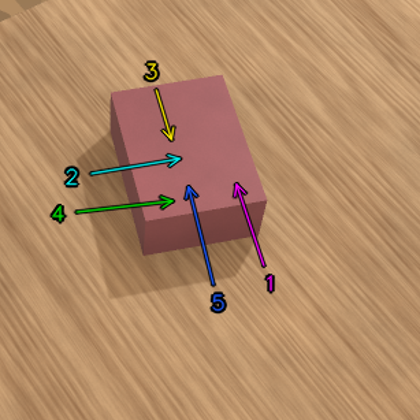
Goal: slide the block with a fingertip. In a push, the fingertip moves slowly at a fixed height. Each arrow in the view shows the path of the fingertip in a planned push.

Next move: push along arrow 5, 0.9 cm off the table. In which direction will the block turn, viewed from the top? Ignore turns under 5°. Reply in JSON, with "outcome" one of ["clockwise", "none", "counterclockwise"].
{"outcome": "none"}
